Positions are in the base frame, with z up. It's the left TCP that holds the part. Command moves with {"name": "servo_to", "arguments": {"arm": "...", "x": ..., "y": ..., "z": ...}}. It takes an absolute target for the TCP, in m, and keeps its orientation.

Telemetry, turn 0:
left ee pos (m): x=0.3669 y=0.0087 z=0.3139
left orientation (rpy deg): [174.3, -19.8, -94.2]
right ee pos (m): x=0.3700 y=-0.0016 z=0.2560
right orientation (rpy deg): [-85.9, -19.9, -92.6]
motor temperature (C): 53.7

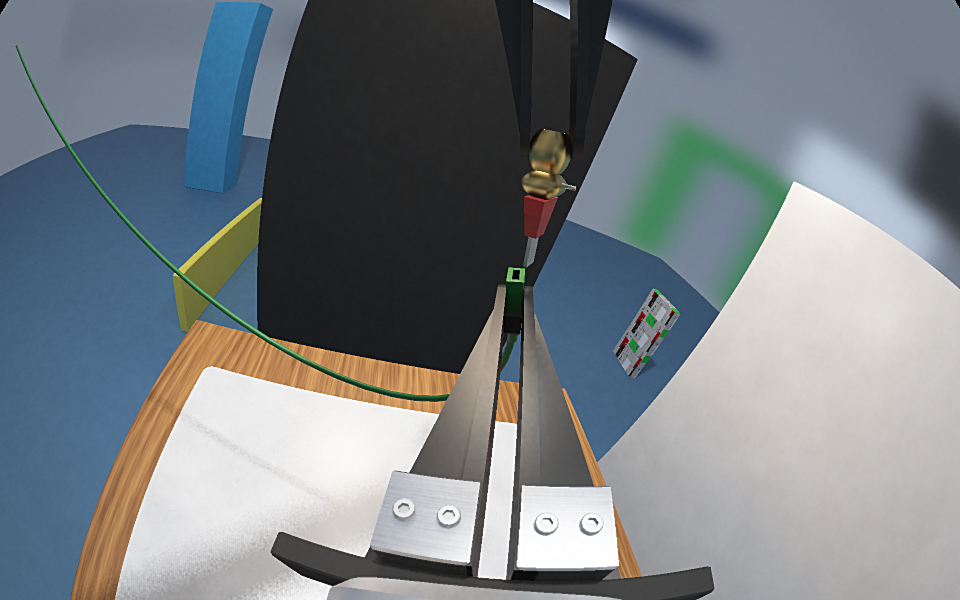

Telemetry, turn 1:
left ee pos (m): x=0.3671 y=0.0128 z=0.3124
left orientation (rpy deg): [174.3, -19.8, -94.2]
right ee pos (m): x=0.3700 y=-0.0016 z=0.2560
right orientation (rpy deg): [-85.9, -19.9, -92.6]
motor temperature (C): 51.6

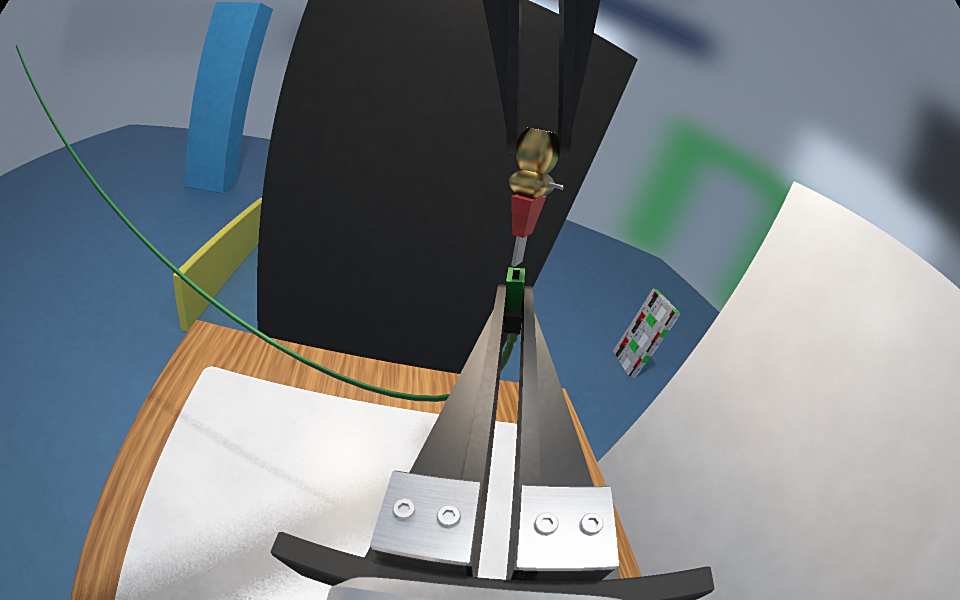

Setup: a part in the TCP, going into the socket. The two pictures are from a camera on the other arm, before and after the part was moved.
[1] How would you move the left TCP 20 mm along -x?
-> {"name": "servo_to", "arguments": {"arm": "left", "x": 0.3471, "y": 0.0128, "z": 0.3124}}

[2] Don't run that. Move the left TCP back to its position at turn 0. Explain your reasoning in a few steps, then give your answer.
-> Now at x=0.3671 y=0.0128 z=0.3124
Move by x=-0.0002 y=-0.0041 z=0.0015
x: 0.3671 - 0.0002 = 0.3669
y: 0.0128 - 0.0041 = 0.0087
z: 0.3124 + 0.0015 = 0.3139
Final answer: {"name": "servo_to", "arguments": {"arm": "left", "x": 0.3669, "y": 0.0087, "z": 0.3139}}
